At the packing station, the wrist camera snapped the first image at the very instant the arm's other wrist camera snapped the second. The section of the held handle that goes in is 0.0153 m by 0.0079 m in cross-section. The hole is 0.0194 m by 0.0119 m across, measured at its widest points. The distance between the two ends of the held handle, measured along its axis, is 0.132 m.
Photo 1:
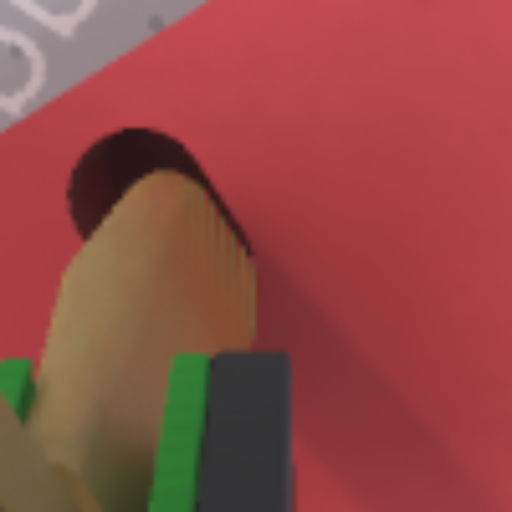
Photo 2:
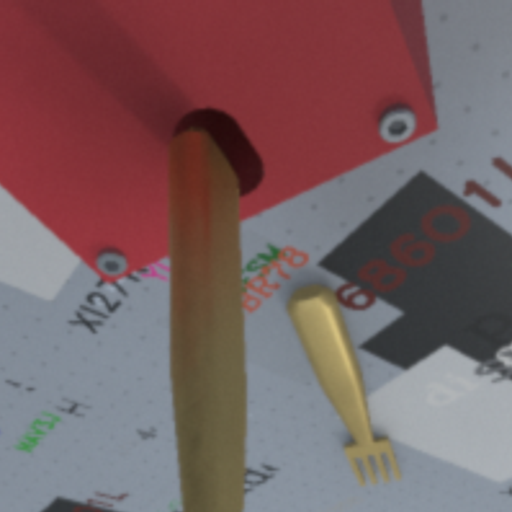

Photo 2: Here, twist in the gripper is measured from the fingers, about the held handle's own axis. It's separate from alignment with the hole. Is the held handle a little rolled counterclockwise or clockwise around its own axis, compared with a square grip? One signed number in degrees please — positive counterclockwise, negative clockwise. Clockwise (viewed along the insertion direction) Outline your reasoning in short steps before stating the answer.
Across its leading end, its midline runs from [192, 156] to [215, 143]
Square in the fingers, that would run from [189, 149] to [217, 149]
So it's rolled about 32° counterclockwise
Final answer: 32
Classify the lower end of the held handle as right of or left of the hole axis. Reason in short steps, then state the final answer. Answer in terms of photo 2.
Leading end at [203, 149], hole at [219, 156]
Gap along the axis ≈ 0.2 mm
Pushed straight in, it lands at [203, 149]
Its miss has a component of 15.9 px left
Scale that way ≈ 5.8 px/mm
Offset = 15.9 / 5.8 = 2.7 mm
Final answer: Left
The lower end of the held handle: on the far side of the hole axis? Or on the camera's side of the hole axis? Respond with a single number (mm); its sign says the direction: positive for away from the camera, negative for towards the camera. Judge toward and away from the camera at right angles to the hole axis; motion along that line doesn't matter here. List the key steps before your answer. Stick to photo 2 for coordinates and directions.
Leading end at [203, 149], hole at [219, 156]
Gap along the axis ≈ 0.2 mm
Pushed straight in, it lands at [203, 149]
Its miss has a component of 7.0 px towards the camera
Scale that way ≈ 4.99 px/mm
Offset = 7.0 / 4.99 = 1.4 mm
Final answer: -1.4
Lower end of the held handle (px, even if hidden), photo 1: [193, 247]
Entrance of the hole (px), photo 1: [161, 232]
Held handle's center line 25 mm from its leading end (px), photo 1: [173, 292]
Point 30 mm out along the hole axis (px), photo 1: [132, 282]
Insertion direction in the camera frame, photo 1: [-0.11, -0.07, 0.99]
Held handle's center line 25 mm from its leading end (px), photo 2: [206, 271]
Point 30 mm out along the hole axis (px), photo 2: [224, 302]
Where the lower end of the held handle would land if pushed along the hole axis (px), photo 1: [193, 247]
